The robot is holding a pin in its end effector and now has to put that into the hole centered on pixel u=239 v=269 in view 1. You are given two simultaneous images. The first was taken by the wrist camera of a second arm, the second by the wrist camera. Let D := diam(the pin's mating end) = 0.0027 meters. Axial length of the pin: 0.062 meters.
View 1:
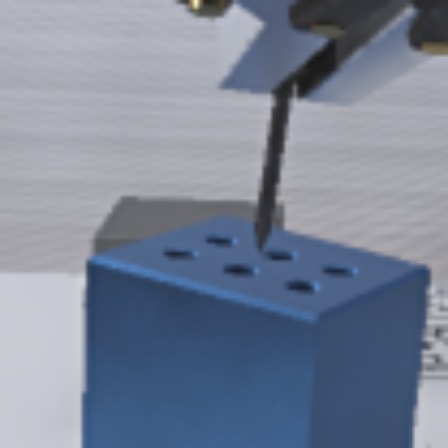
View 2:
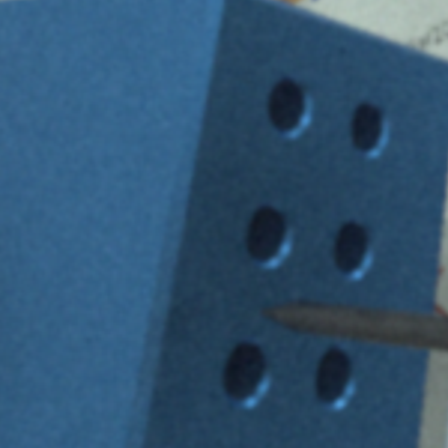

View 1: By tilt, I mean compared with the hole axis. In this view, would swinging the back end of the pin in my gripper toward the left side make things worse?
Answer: No
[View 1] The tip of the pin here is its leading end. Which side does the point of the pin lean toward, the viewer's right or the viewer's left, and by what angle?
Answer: The viewer's left, 5°
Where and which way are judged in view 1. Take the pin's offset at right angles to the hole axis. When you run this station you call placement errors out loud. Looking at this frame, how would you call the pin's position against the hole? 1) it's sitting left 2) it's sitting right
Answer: 2
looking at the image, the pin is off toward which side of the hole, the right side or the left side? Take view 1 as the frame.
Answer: the right side
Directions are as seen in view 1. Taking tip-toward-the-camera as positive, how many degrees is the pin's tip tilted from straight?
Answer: 3 degrees
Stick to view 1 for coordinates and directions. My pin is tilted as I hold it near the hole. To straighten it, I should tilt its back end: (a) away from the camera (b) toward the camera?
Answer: b
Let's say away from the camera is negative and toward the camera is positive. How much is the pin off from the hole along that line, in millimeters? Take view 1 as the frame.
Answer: +8.2 mm
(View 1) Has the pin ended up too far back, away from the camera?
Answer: No
